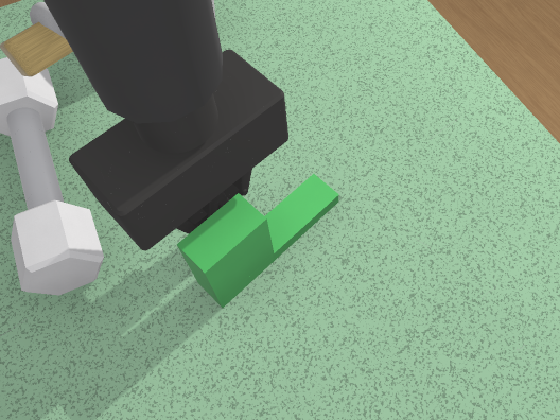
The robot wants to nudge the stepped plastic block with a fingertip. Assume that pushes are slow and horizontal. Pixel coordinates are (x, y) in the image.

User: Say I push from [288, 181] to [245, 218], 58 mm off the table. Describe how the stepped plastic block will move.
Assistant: It slides along with almost no turn.
